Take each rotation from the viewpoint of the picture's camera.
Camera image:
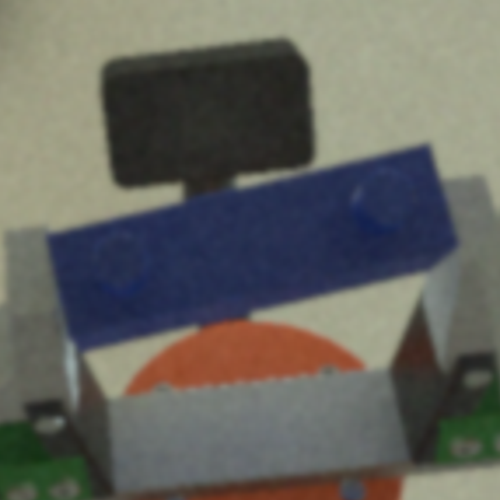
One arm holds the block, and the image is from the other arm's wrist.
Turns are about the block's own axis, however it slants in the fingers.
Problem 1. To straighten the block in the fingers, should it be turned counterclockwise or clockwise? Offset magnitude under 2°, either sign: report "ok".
clockwise
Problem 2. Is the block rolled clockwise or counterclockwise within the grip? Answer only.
counterclockwise
